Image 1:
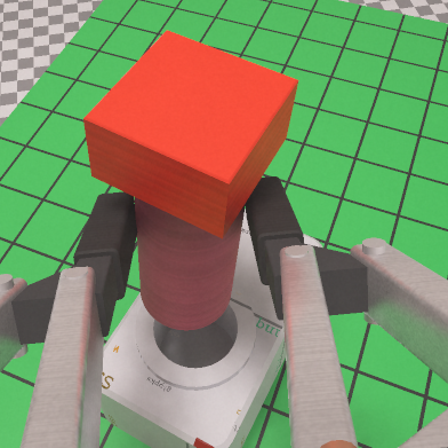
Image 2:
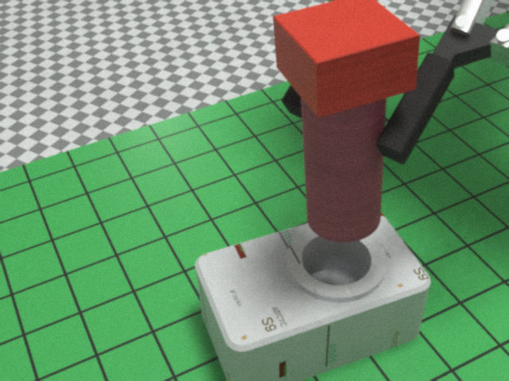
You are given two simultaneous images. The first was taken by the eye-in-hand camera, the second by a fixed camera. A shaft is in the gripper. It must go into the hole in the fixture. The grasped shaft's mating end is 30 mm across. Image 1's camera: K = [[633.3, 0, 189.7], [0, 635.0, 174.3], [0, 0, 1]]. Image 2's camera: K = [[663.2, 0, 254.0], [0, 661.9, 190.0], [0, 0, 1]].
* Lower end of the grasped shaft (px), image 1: (185, 288)
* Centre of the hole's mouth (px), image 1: (195, 327)
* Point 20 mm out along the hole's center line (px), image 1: (193, 301)
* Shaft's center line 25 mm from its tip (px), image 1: (187, 246)
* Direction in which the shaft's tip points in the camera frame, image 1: [-0.03, 0.63, 0.77]
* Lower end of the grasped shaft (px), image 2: (343, 216)
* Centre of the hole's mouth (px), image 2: (336, 258)
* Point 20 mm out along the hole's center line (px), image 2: (338, 226)
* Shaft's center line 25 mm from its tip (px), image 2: (343, 169)
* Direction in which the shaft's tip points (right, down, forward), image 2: [0.09, 0.75, 0.65]
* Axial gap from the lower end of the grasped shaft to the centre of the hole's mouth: 28 mm
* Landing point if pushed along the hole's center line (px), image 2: (339, 261)
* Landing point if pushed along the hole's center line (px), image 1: (188, 325)
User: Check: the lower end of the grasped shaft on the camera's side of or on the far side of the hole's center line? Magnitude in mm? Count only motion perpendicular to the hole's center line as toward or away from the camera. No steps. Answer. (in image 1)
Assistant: Far side, 1 mm
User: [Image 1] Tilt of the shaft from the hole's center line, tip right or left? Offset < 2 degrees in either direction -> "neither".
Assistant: Left
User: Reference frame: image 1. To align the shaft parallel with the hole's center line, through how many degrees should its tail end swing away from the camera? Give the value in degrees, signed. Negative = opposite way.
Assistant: 0
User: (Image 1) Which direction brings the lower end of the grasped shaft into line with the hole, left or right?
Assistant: Right
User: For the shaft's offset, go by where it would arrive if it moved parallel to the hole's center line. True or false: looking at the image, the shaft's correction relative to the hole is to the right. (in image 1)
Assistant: True
